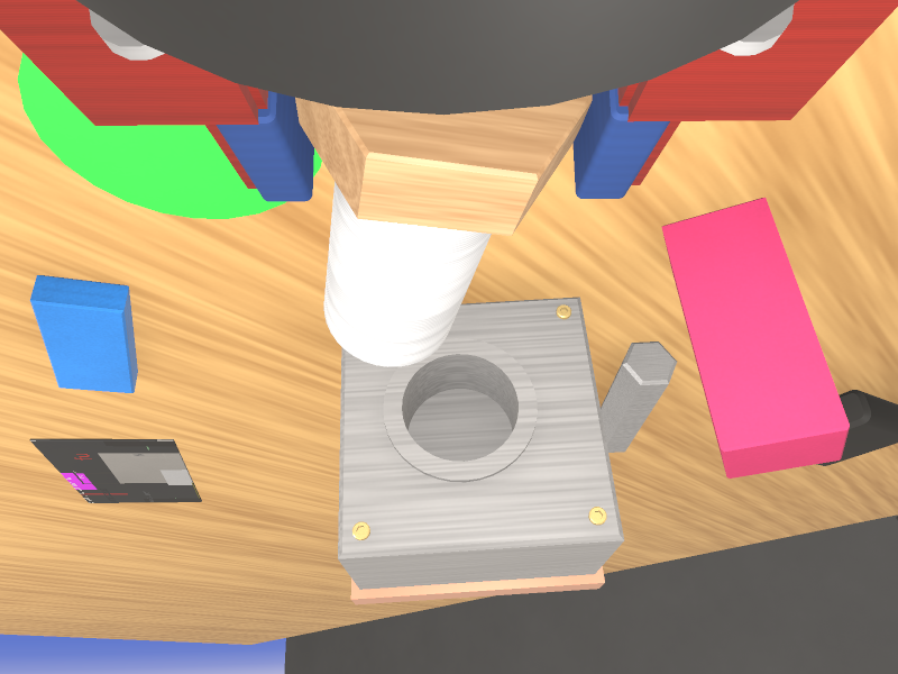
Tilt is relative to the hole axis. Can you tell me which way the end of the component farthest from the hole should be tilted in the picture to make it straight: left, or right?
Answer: Left

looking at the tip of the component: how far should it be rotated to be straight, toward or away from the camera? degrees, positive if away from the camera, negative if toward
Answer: -3°

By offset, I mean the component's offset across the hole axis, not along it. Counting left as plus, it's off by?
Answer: 14.1 mm

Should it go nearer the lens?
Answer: Yes

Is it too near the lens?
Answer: No
